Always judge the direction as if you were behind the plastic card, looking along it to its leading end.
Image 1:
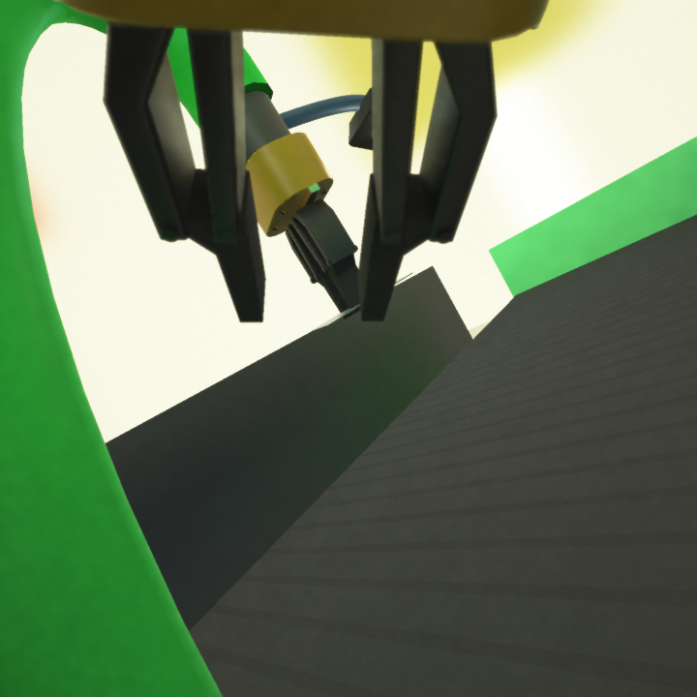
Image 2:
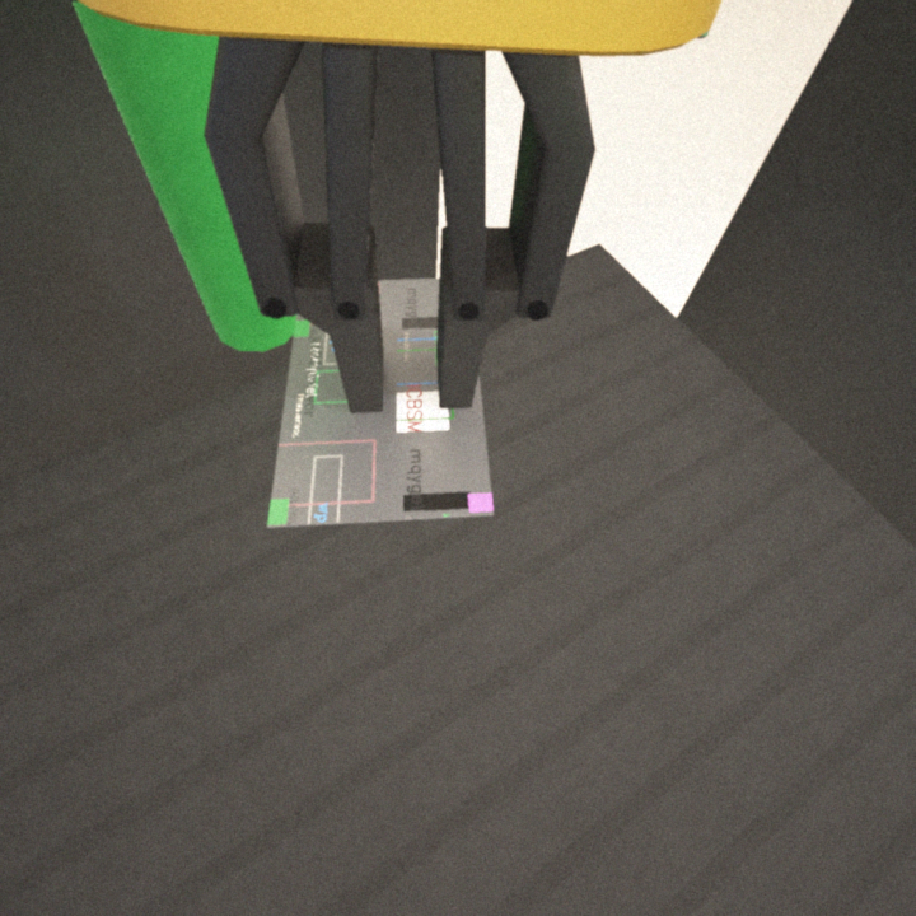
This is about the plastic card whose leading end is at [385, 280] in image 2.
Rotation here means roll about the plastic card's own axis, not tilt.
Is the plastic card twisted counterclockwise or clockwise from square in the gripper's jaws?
Counterclockwise

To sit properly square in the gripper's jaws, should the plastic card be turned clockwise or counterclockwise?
Clockwise
